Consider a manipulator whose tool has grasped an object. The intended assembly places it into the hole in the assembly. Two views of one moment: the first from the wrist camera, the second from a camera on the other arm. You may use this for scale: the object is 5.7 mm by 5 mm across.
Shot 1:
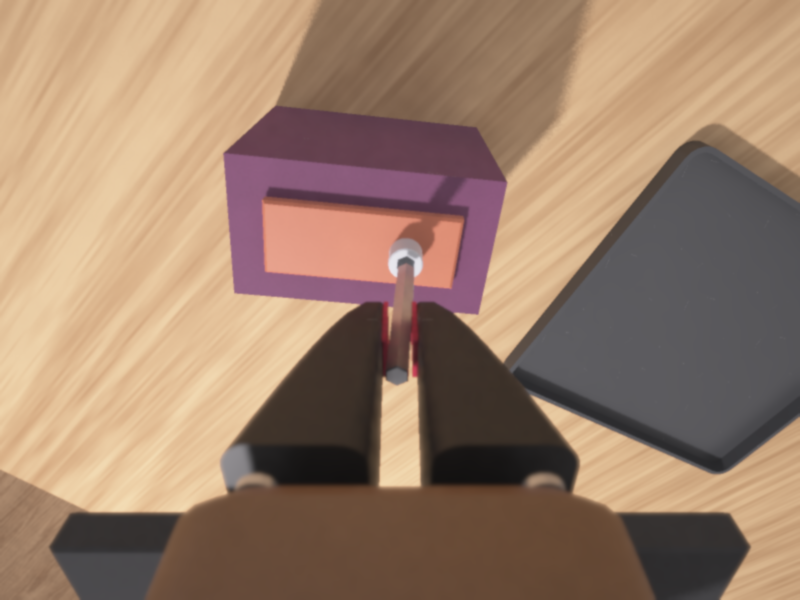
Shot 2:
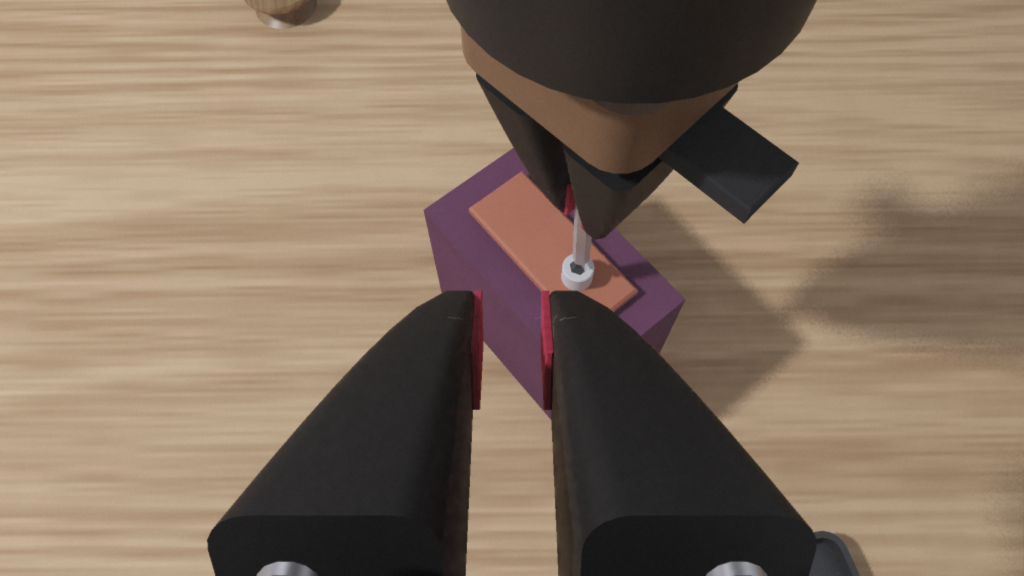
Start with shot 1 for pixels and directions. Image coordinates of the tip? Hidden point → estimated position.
(406, 271)
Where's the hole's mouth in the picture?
(405, 264)
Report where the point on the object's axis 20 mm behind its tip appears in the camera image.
(403, 307)
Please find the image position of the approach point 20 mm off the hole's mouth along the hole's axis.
(406, 298)
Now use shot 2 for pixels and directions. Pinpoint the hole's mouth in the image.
(578, 266)
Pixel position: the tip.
(581, 258)
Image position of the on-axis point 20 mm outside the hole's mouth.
(582, 238)
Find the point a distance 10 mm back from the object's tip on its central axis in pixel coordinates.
(582, 243)
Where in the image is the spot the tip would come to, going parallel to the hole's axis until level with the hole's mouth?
(579, 265)
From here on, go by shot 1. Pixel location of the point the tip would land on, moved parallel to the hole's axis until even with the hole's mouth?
(406, 263)
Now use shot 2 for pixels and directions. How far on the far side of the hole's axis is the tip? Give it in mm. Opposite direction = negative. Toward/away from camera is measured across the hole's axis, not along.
0.4
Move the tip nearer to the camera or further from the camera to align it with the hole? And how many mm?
0.4 mm nearer
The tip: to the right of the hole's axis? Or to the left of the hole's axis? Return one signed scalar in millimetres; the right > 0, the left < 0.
0.4
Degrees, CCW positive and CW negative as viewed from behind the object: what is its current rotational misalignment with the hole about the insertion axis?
6°
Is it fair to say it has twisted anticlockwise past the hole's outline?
Yes
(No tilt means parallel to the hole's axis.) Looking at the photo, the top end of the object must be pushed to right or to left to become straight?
right
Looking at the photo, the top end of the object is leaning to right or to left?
left
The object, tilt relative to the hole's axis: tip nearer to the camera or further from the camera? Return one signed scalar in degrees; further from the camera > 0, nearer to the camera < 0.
-2
